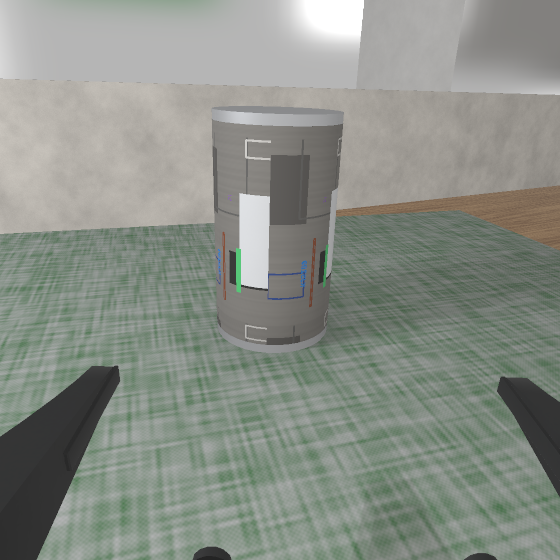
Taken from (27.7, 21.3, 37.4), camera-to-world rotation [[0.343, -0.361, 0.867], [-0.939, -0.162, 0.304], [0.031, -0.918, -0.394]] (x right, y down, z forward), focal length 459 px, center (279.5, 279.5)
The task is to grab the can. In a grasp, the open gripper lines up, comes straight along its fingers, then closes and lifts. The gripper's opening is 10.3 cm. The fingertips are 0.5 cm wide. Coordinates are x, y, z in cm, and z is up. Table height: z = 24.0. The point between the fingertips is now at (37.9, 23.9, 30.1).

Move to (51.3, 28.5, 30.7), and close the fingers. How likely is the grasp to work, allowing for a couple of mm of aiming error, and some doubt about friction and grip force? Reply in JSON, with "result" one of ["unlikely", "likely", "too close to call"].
{"result": "likely"}

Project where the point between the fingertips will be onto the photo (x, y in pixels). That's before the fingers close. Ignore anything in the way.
(299, 216)

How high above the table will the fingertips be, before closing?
6.7 cm

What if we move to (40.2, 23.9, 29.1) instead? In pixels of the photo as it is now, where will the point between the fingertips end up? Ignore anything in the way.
(328, 366)

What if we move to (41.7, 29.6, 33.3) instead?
(189, 206)
